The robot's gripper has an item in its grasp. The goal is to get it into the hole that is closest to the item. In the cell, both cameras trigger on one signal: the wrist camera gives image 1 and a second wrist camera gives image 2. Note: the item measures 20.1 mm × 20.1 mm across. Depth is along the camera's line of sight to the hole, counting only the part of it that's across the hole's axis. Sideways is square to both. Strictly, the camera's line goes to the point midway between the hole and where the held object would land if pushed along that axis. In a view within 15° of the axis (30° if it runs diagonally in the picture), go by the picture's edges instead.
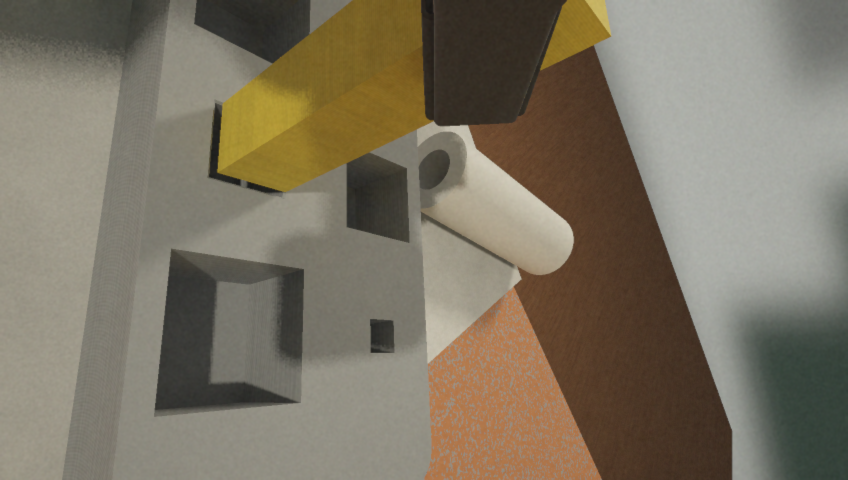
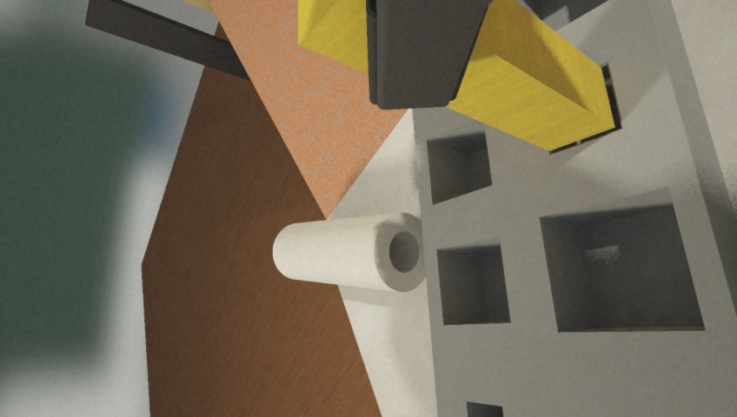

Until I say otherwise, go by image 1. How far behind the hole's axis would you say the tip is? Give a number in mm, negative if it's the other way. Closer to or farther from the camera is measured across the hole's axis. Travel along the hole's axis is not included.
0.6

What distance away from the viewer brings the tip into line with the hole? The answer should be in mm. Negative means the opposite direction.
-0.6
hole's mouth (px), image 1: (251, 151)
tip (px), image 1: (255, 149)
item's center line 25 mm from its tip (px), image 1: (309, 115)
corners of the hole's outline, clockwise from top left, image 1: (216, 101), (286, 129), (283, 197), (210, 176)
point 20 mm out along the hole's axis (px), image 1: (293, 125)
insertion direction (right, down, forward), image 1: [-0.76, 0.21, 0.62]
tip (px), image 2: (574, 110)
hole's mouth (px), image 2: (577, 110)
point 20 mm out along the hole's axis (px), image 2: (545, 90)
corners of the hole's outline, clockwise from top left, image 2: (540, 95), (606, 63), (621, 127), (550, 153)
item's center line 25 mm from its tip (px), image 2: (532, 86)
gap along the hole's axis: 1.2 mm
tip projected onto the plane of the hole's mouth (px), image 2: (576, 111)
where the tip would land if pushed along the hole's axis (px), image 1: (253, 150)
